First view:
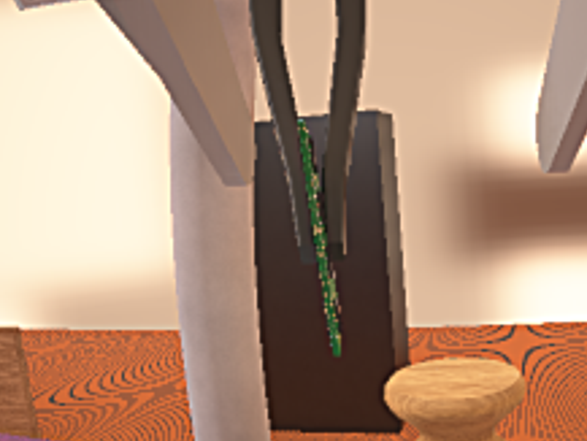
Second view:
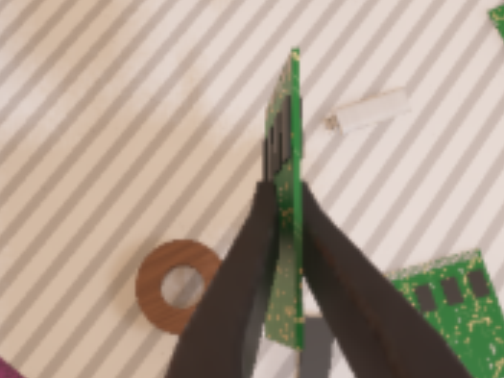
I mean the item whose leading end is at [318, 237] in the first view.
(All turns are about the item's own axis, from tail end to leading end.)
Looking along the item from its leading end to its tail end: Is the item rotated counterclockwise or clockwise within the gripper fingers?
Counterclockwise
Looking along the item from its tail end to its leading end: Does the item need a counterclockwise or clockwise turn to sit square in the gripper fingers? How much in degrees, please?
Counterclockwise, 4.1 degrees
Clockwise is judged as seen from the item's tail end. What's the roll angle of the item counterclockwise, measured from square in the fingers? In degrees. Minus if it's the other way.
-4.1
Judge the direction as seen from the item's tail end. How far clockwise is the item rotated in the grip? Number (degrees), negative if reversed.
4.1
